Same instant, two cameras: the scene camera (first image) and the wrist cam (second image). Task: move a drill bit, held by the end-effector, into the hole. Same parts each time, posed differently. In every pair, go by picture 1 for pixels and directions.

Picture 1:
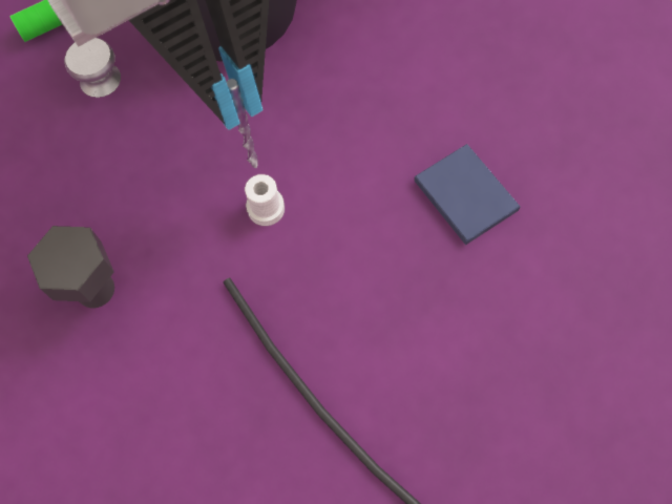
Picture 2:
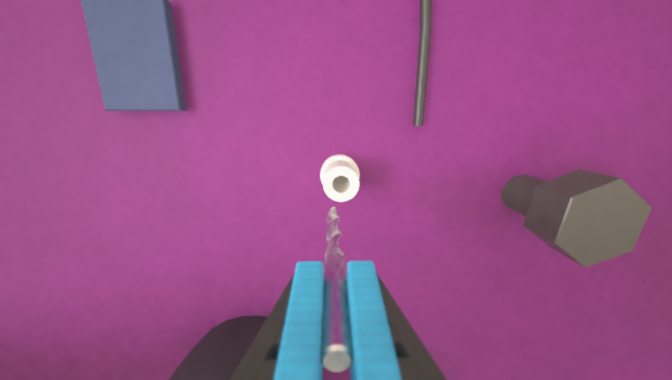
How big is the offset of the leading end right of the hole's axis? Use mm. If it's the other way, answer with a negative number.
-0.2
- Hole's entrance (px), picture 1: [260, 188]

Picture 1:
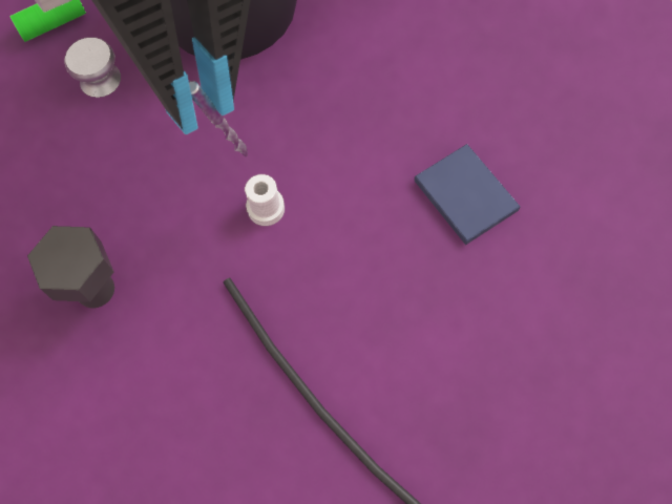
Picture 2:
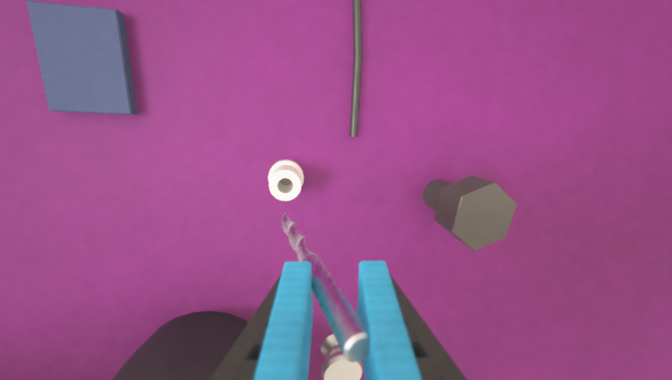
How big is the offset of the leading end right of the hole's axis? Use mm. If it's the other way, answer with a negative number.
-3.2
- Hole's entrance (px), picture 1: [260, 188]
